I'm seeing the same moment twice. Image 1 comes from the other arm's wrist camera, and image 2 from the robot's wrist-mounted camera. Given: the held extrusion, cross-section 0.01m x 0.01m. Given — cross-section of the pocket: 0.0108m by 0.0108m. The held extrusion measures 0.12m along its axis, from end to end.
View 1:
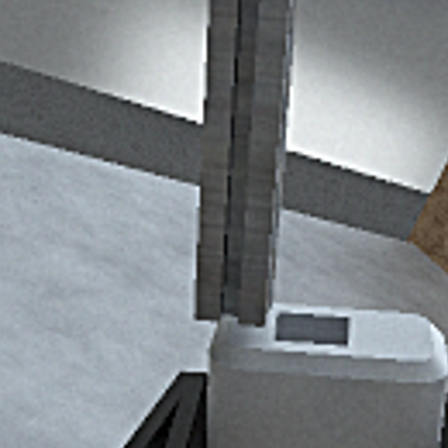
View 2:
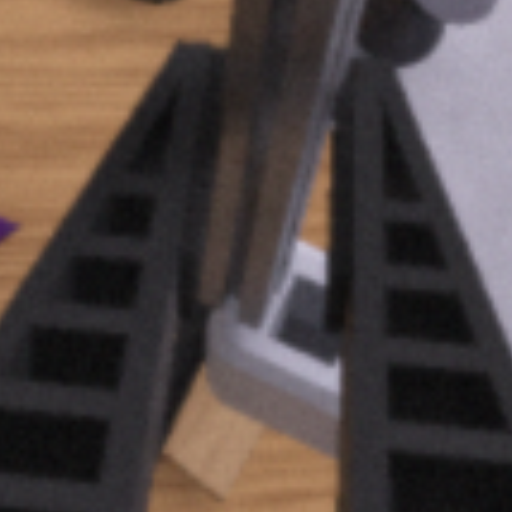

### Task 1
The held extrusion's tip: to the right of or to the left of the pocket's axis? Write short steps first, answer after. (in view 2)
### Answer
Tip at (243, 286), pocket at (314, 319)
Gap along the axis ≈ 2.3 mm
Pushed straight in, it lands at (243, 291)
Its miss has a component of 75.0 px to the left
Scale that way ≈ 6.71 px/mm
Offset = 75.0 / 6.71 = 11.2 mm
Answer: Left
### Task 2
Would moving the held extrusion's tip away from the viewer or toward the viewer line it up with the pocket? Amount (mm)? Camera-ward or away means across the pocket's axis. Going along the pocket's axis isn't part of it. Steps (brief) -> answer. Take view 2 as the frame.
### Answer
View 2: tip at (243, 286), pocket at (314, 319)
View 1: tip at (234, 310), pocket at (311, 328)
Let g be the gap along the axis, d the offset away from view 2's camera, and s the offset to the right in view 2
s ≈ -11.2 mm
In view 2 it looks 1.7 mm out along the axis: 0.31 g + 0.95 d + 0.08 s = 1.7
In view 1 it looks 1.9 mm out along the axis: 0.92 g + 0.38 d + 0.09 s = 1.9
Solving: g = 2.3 mm, d = 2.0 mm
Answer: 2.0 mm toward
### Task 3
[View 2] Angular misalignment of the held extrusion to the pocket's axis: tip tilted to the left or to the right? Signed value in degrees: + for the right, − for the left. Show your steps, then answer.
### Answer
Tip at (243, 286)
50 mm back along its center line: (270, 155)
If it were straight, that would be at (259, 150)
The difference has a component of 10.9 px to the right
At about 8.42 px/mm, that's 10.9 / 8.42 = 1.3 mm
Its back end leans asin(1.3 / 50) = 1° that way, so its tip points to the left
Answer: -1
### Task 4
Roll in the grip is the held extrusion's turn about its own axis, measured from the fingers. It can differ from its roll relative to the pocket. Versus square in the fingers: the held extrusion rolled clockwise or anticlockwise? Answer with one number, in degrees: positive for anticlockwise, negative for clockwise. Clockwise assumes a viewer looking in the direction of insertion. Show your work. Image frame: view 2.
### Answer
Across its tip, its midline runs from (214, 270) to (273, 303)
Square in the fingers, that would run from (210, 282) to (277, 290)
So it's rolled about 22° clockwise
Answer: -22
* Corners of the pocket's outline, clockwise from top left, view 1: (277, 311), (349, 317), (348, 346), (271, 340)
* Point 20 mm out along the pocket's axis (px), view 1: (321, 194)
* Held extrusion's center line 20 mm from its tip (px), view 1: (243, 174)
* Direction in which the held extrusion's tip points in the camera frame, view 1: [-0.08, 0.91, 0.41]
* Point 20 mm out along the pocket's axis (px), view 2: (326, 275)
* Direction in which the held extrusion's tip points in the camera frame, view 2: [-0.04, 0.48, 0.87]
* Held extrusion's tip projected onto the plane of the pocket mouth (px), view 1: (233, 324)
